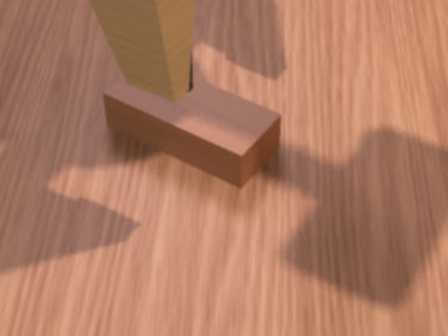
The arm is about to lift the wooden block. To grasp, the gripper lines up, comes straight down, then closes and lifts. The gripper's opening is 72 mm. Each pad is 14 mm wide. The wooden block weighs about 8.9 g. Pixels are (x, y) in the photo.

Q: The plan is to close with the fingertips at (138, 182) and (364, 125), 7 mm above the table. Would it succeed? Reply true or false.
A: false
